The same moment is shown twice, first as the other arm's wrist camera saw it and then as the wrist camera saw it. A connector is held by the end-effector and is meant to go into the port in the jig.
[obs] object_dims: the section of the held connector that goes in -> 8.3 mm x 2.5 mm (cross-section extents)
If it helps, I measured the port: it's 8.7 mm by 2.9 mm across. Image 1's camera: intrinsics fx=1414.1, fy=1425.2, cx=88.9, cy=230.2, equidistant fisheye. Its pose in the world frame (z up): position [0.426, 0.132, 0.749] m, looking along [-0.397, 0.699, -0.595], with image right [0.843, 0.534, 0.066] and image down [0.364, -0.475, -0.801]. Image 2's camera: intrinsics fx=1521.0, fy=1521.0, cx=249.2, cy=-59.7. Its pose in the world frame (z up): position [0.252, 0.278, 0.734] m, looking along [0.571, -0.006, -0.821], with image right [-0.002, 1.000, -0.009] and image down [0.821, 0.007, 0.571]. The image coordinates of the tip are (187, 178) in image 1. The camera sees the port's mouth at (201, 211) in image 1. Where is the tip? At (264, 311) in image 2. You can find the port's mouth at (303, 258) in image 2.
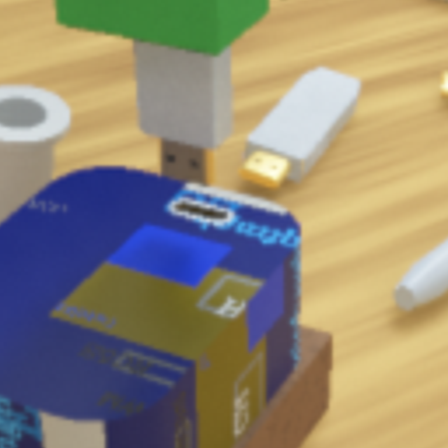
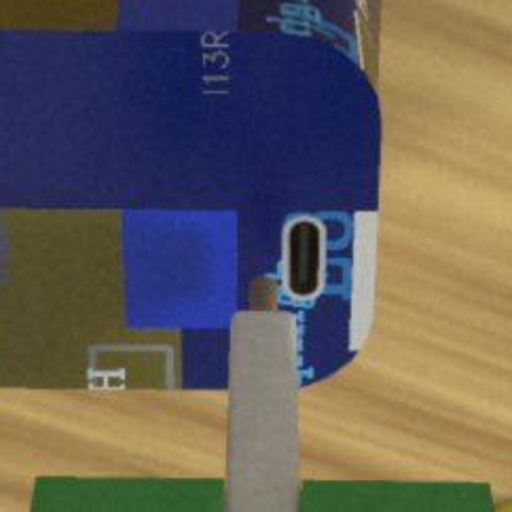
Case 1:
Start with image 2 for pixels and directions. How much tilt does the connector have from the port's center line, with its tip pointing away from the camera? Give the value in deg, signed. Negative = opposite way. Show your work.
If it were straight, the connector would be seen about 39° from end-on
It's seen about 39° from end-on
Its tail end leans 39 - 39 = 0°
Answer: 0
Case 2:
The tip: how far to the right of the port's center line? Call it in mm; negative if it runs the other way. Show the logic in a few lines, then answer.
Tip at (264, 311), port at (303, 258)
Gap along the axis ≈ 7.4 mm
Pushed straight in, it lands at (264, 260)
Its miss has a component of 40.0 px to the left
Scale that way ≈ 10.57 px/mm
Offset = 40.0 / 10.57 = 3.8 mm
Answer: -3.8
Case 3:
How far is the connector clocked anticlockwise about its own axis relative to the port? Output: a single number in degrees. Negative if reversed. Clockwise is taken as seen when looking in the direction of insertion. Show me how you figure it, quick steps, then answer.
Across its tip, its midline runs from (250, 311) to (277, 311)
Matched to the port, that would run from (250, 311) to (277, 311)
So it's rolled about 0°
Answer: 0
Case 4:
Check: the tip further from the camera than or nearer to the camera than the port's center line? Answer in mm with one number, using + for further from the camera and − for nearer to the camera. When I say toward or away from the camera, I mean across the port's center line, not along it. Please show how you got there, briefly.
Image 2: tip at (264, 311), port at (303, 258)
Image 1: tip at (187, 178), port at (201, 211)
Let g be the gap along the axis, d the offset away from image 2's camera, and s the offset to the right in image 2
s ≈ -3.8 mm
In image 2 it looks 4.6 mm out along the axis: 0.61 g + 0.79 d + 0.02 s = 4.6
In image 1 it looks 4.6 mm out along the axis: 0.86 g - 0.24 d + 0.46 s = 4.6
Solving: g = 7.4 mm, d = 0.2 mm
Answer: 0.2
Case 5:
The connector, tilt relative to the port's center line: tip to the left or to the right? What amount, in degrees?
0 degrees
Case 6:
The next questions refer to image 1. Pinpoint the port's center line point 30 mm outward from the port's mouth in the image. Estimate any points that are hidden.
(193, 16)
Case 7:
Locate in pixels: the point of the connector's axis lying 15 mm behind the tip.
(183, 80)
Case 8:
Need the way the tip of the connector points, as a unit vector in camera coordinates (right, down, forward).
[0.07, 0.85, 0.53]
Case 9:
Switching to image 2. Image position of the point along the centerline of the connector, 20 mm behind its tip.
(262, 477)
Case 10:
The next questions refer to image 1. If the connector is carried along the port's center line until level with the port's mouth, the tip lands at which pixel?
(189, 224)
